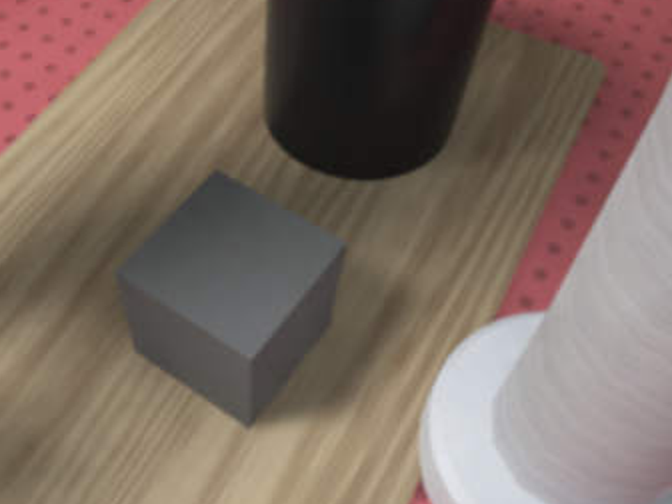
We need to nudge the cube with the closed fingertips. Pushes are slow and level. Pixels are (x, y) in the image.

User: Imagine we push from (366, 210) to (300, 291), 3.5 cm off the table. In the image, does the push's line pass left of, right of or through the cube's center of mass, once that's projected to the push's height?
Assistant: Right of it

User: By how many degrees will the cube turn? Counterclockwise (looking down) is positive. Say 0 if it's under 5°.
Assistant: -24
